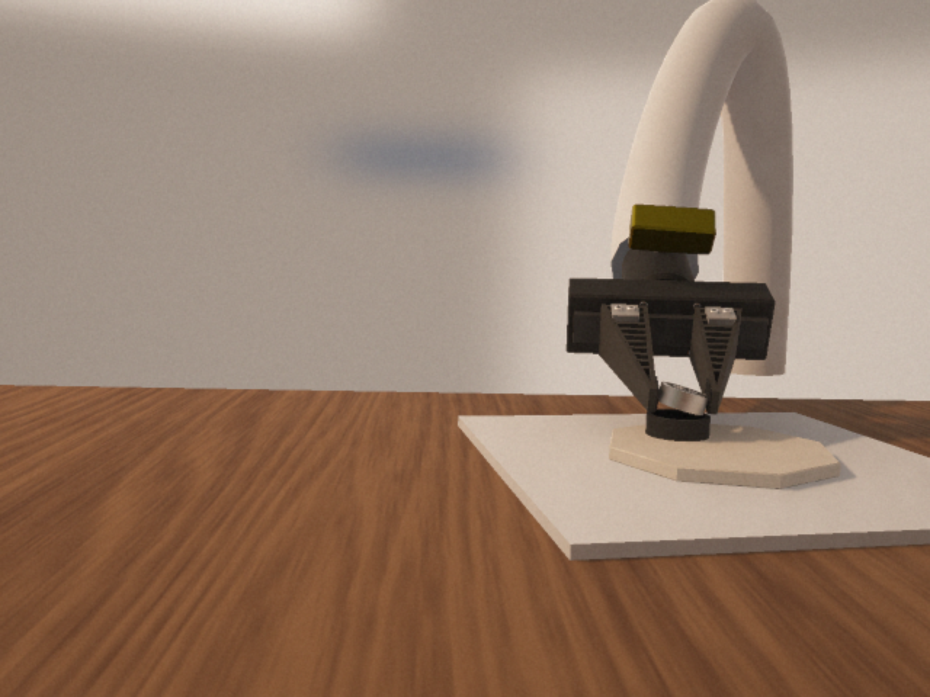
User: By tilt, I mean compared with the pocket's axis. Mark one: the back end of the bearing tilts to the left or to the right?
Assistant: right

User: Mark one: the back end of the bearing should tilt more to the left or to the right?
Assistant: left

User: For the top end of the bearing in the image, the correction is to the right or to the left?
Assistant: left
